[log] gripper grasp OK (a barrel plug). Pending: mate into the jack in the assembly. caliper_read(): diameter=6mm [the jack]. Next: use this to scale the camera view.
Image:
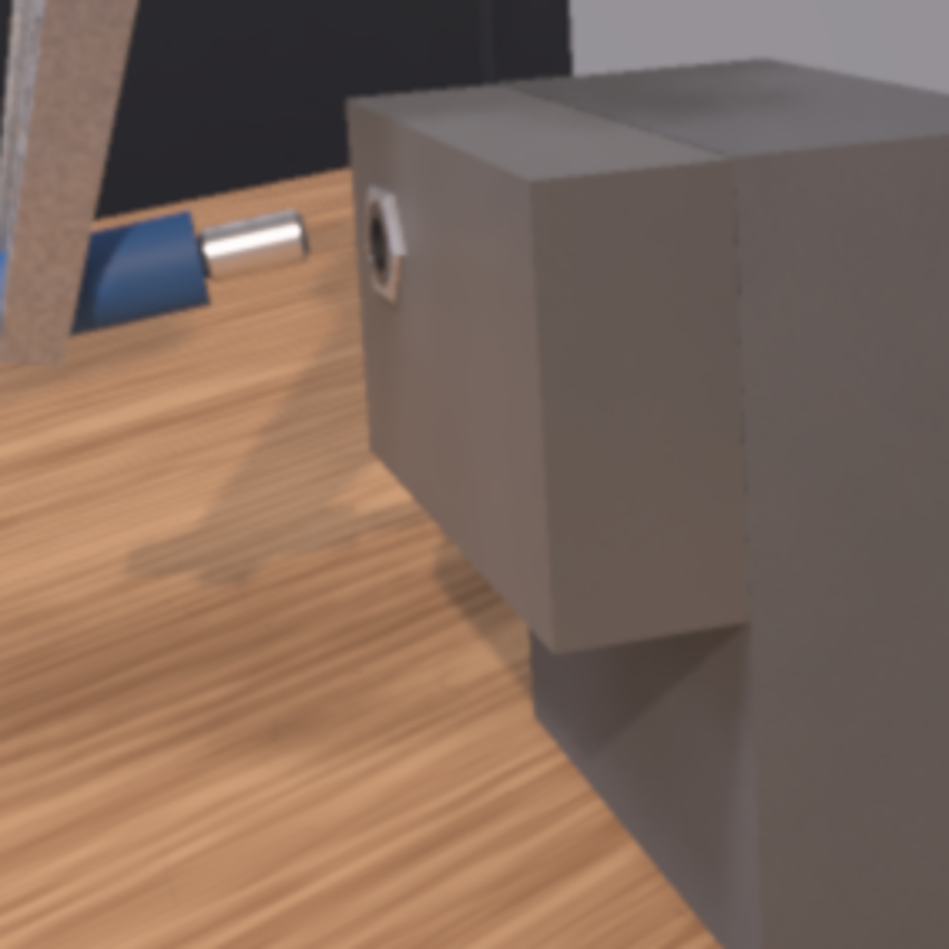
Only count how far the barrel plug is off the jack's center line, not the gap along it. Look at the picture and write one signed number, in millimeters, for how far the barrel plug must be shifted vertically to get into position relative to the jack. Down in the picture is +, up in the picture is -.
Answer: +1.9 mm
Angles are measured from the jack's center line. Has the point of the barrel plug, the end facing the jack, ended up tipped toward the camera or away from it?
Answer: Toward the camera
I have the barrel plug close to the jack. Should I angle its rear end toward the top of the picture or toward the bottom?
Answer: Top
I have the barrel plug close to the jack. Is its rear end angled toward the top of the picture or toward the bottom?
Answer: Bottom
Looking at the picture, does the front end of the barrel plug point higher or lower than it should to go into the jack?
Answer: higher
